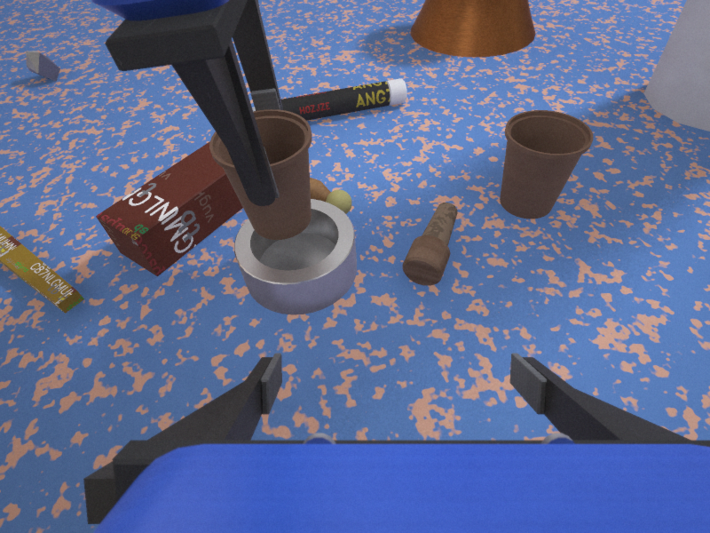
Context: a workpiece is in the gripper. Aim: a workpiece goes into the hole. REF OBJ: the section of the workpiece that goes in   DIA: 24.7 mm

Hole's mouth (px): (294, 236)
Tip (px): (281, 218)
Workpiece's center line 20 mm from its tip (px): (272, 180)
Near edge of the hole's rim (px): (302, 268)
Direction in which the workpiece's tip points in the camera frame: [0.06, 0.63, 0.77]
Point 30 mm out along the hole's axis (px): (281, 176)
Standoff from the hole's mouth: 2.9 mm
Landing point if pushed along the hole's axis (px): (283, 223)
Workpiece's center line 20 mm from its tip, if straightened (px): (272, 179)

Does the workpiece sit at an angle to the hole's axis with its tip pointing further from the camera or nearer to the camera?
Further

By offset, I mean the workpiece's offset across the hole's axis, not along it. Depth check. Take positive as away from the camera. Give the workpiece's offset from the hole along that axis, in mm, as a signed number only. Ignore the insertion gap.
+9.5
